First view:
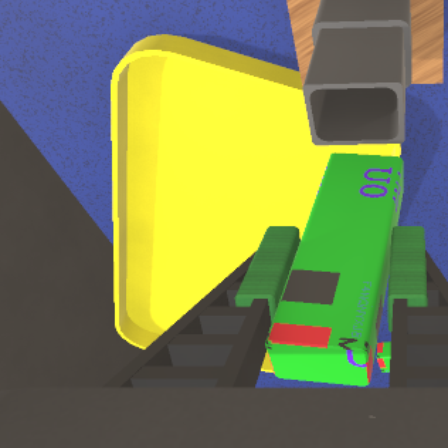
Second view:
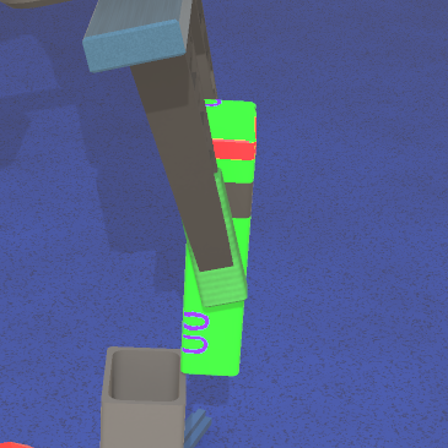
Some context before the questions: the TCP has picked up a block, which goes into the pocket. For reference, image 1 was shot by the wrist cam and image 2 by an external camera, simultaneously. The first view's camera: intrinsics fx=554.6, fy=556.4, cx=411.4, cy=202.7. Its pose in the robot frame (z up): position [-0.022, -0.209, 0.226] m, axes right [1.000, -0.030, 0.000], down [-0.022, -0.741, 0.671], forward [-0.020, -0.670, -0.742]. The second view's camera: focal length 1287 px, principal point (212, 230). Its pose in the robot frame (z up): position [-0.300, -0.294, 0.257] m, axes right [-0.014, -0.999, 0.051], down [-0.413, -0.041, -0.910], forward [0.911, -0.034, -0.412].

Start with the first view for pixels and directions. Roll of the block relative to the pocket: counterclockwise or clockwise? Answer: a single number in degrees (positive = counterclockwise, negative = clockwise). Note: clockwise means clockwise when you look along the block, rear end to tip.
-1.7
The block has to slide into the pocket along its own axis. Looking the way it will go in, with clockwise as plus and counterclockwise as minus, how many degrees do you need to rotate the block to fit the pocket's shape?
-1.7°
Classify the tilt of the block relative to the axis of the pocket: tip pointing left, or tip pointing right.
right
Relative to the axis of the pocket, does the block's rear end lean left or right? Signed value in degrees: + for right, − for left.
-5.8
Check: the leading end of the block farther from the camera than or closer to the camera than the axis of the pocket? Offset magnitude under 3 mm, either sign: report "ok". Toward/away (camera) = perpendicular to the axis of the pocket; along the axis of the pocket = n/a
farther
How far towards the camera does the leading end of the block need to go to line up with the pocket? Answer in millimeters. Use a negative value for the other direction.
14.3
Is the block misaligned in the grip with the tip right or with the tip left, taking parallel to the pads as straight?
right
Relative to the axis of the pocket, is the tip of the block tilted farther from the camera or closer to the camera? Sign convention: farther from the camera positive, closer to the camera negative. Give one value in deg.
-1.0
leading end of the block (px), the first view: (367, 173)
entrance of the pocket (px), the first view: (355, 115)
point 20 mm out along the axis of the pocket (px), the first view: (349, 161)
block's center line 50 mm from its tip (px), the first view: (329, 323)
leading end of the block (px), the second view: (210, 350)
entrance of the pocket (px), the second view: (145, 374)
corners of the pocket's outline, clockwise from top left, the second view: (113, 349), (180, 351), (179, 402), (107, 399)
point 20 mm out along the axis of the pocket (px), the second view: (147, 299)
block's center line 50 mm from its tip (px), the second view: (222, 160)
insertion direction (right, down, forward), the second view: [-0.05, 0.91, 0.41]
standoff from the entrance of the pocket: 5.9 mm
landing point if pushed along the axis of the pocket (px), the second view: (209, 372)
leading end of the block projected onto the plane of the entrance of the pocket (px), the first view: (368, 160)
